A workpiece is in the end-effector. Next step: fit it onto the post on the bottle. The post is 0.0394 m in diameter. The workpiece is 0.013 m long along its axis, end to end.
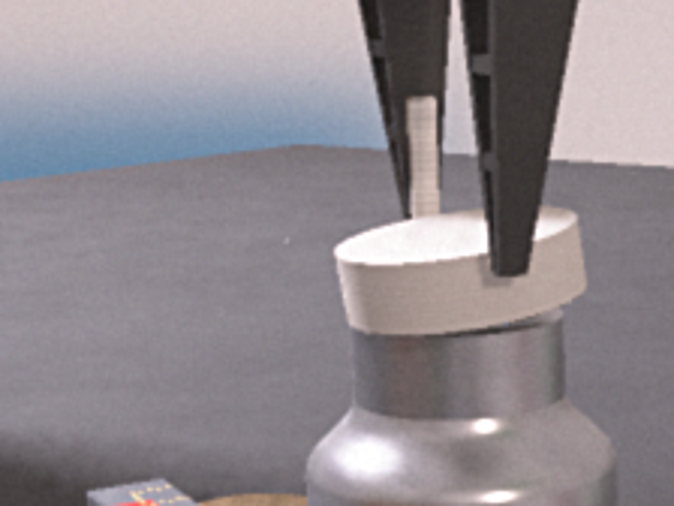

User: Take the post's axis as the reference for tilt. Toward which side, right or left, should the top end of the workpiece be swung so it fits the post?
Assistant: right

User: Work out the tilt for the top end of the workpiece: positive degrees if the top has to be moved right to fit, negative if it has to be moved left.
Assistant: +7.1°

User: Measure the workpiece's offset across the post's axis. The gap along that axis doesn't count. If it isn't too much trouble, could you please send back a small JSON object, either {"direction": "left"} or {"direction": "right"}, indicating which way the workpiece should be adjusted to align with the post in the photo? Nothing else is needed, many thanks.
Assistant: {"direction": "left"}

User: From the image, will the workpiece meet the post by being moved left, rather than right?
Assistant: Yes

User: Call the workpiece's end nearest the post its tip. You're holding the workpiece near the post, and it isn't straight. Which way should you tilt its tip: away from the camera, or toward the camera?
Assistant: toward
